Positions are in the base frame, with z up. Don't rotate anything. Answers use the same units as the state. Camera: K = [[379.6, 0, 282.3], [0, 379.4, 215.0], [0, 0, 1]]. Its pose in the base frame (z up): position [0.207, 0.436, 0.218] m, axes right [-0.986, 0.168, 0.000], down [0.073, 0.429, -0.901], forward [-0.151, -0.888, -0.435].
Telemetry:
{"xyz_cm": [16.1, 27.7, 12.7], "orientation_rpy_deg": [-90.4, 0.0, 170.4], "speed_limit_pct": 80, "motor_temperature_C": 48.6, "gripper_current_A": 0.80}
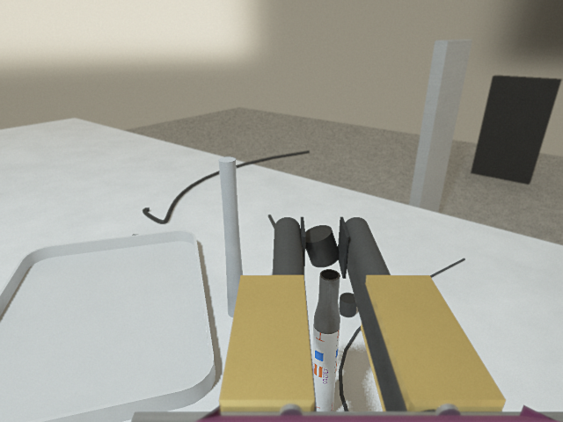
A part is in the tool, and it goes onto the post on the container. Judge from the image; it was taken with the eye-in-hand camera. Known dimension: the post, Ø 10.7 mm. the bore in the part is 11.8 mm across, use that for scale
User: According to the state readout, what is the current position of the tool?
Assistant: [16.1, 27.7, 12.7]
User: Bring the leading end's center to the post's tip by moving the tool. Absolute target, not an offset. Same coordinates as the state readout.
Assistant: [15.7, 27.4, 11.5]
